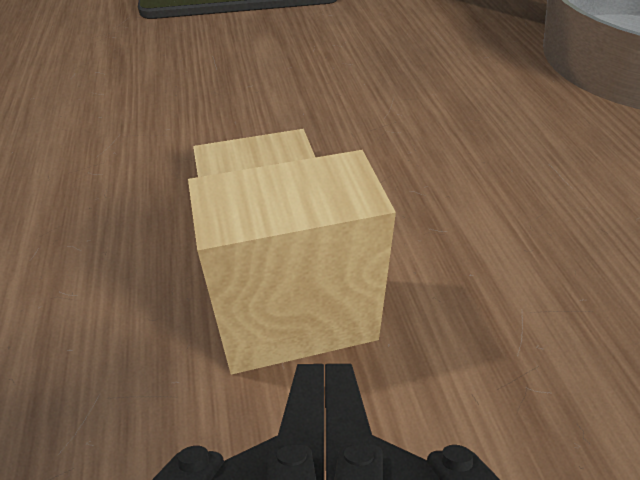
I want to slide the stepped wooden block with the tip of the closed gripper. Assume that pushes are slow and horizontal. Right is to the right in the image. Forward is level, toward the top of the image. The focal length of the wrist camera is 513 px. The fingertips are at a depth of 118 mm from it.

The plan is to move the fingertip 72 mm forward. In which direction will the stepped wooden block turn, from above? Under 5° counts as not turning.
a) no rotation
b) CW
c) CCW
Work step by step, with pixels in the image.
The push goes from (324, 387) to (323, 185).
In the image, it goes mostly up.
The center of mass is at (280, 238). Projected to the push's height, it's at (274, 166).
The push's line passes right of the center of mass.
Pushing up, right of the center of mass, turns it counterclockwise.
Answer: c
